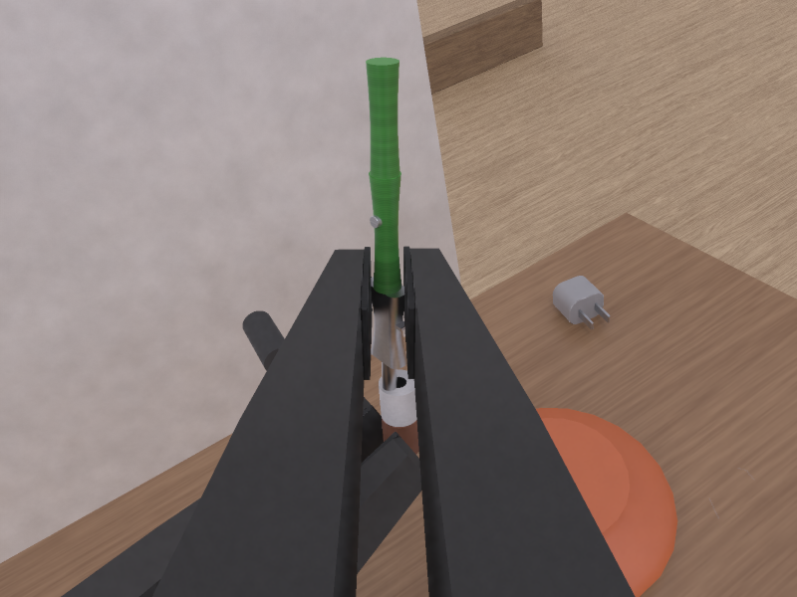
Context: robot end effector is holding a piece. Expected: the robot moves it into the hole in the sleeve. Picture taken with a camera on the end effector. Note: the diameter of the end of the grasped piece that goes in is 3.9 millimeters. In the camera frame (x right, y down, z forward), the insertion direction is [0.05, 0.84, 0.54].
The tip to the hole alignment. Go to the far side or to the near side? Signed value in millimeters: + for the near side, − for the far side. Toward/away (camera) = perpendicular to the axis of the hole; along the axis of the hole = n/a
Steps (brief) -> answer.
Tip at [389, 386], hole at [398, 382]
Gap along the axis ≈ 0.6 mm
Pushed straight in, it lands at [389, 387]
Its miss has a component of 4.8 px to the near side
Scale that way ≈ 2.56 px/mm
Offset = 4.8 / 2.56 = 1.9 mm
So: -1.9
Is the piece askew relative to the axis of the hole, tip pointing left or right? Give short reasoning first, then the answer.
Tip at [389, 386]
50 mm back along its center line: [385, 209]
If it were straight, that would be at [376, 206]
The difference has a component of 9.3 px right
At about 4.78 px/mm, that's 9.3 / 4.78 = 1.9 mm
Its tail end leans asin(1.9 / 50) = 2° that way, so its tip points left
So: Left
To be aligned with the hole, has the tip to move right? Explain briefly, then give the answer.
Tip at [389, 386], hole at [398, 382]
Gap along the axis ≈ 0.6 mm
Pushed straight in, it lands at [389, 387]
Its miss has a component of 8.8 px left
Scale that way ≈ 3.85 px/mm
Offset = 8.8 / 3.85 = 2.3 mm
So: Yes
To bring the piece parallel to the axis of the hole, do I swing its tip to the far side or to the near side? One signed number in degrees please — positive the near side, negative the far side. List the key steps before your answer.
If it were straight, the piece would be seen about 49° from end-on
It's seen about 47° from end-on
Its tail end leans 49 - 47 = 2° to the near side, so its tip points to the far side
So: 2
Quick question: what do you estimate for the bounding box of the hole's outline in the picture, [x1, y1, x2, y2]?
[389, 376, 406, 388]
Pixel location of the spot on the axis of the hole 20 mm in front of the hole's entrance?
[394, 319]
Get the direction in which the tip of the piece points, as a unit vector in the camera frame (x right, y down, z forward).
[0.01, 0.82, 0.57]
